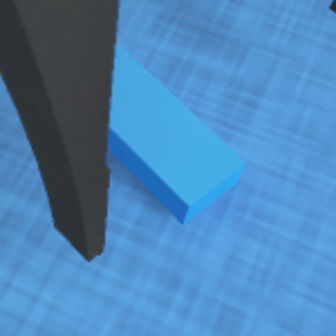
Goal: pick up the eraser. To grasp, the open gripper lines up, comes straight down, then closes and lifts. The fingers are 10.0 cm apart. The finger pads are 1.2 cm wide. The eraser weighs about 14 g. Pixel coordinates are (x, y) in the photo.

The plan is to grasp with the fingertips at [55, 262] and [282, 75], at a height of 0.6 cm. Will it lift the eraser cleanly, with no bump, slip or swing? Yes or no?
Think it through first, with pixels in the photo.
Way in: clear.
The fingers overlap it by 0.6 cm from their tips.
Width at the pads: 2.3 cm
Once gripped, the pads press on it head-on.
Weight: about 14 g
Center of mass: [149, 130], 1.4 cm horizontally from the middle of where it's gripped
The pads can hold that.
Answer: Yes
